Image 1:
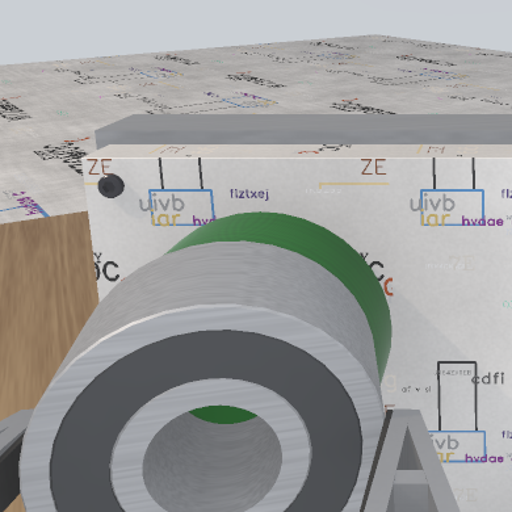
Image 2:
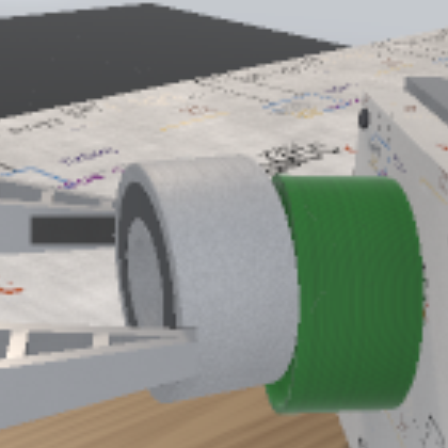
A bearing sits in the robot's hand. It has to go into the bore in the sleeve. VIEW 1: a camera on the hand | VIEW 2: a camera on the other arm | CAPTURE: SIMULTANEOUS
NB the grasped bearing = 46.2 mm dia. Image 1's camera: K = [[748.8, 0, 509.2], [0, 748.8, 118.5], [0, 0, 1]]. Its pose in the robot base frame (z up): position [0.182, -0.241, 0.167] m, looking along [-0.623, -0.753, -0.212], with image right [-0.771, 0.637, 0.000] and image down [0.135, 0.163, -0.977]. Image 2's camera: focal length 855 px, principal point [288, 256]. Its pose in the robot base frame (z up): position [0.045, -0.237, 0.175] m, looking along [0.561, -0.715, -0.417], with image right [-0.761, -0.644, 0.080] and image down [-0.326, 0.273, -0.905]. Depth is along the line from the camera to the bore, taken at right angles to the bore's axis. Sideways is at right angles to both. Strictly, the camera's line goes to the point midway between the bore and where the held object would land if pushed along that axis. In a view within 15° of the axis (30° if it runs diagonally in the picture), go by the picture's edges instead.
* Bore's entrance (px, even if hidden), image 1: [225, 396]
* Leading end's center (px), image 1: [230, 375]
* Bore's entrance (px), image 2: [274, 294]
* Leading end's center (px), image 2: [249, 269]
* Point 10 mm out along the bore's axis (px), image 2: [227, 294]
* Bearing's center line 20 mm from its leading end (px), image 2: [153, 282]
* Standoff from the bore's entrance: 6 mm
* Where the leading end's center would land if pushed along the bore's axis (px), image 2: [280, 269]
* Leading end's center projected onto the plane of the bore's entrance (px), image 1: [244, 355]
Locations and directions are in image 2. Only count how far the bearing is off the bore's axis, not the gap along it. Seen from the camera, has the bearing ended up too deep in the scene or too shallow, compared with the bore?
Too shallow
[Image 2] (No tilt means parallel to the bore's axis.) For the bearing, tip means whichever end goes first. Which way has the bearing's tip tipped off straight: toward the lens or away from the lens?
Away from the lens, by 12.5°.
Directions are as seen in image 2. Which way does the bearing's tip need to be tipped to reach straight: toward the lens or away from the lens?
Toward the lens, by 12.5°.
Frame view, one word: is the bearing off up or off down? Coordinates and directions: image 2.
up
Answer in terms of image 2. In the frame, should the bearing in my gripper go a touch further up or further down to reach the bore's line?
down
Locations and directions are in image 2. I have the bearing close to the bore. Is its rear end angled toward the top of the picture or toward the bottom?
Bottom
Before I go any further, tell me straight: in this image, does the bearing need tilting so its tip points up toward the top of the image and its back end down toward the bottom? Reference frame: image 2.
No
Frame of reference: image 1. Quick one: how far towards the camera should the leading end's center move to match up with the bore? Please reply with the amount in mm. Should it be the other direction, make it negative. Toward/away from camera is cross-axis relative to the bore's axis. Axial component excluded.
-9
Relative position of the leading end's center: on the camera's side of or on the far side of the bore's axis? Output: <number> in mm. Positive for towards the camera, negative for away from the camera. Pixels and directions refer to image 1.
9
